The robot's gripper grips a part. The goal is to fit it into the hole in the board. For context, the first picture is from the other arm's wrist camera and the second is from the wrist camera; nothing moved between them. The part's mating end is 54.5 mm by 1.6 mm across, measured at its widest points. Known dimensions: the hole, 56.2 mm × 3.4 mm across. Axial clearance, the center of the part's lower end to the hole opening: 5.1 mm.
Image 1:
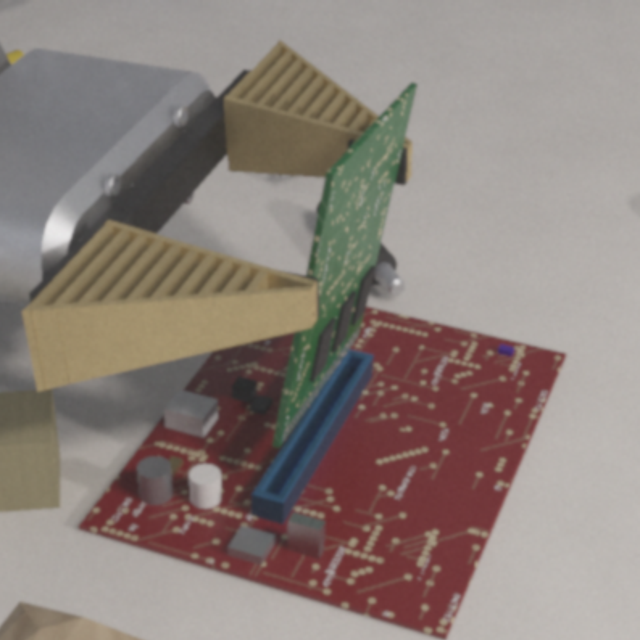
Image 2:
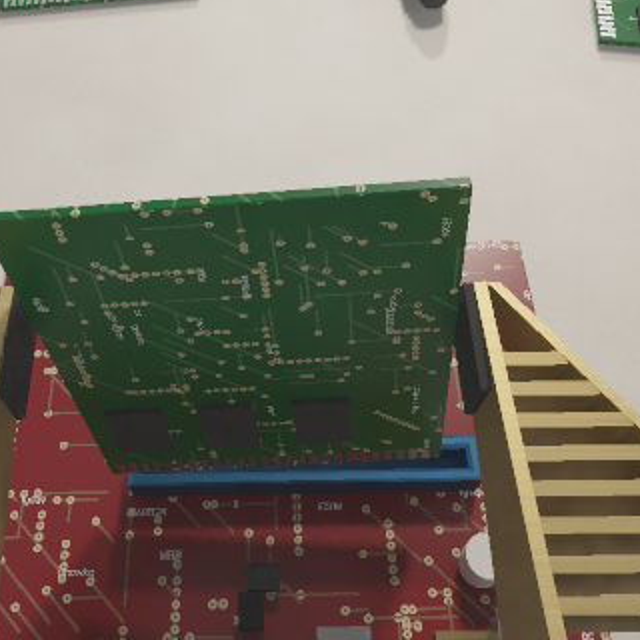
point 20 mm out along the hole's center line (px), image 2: [307, 419]
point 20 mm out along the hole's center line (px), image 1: [319, 349]
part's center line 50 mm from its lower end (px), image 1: [359, 198]
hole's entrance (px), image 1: [316, 418]
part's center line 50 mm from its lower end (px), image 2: [238, 289]
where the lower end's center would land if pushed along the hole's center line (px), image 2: [274, 471]
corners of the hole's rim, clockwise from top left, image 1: [350, 353], [363, 356], [278, 493], [264, 489]

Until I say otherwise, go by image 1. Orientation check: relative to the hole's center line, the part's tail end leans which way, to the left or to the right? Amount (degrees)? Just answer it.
right, 8°

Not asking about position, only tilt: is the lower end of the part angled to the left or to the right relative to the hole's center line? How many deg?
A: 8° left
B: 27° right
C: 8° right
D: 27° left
A
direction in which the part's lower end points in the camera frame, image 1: [-0.16, 0.76, 0.63]
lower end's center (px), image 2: [273, 461]

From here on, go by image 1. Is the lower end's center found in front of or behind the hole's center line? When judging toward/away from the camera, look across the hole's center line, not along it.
behind

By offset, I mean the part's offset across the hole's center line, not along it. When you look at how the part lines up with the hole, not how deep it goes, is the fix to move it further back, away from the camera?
No
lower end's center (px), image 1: [318, 387]
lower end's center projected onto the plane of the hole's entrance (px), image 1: [317, 404]
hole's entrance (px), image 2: [304, 460]

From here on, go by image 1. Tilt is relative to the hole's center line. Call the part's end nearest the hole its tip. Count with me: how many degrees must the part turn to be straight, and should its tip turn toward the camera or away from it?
2 degrees, away from the camera.

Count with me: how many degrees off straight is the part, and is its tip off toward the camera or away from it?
2 degrees, toward the camera.
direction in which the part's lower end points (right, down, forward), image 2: [0.11, 0.68, 0.72]

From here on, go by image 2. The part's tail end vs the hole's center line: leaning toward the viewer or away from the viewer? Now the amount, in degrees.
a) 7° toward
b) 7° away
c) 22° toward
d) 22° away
b

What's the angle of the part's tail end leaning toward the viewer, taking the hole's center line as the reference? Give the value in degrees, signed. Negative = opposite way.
-7

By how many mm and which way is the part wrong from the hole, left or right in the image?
5.1 mm left

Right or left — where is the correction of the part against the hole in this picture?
Right

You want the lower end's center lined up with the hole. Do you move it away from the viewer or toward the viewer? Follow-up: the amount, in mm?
away, 2.2 mm

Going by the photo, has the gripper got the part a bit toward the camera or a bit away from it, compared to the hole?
A bit toward the camera, 2.2 mm.
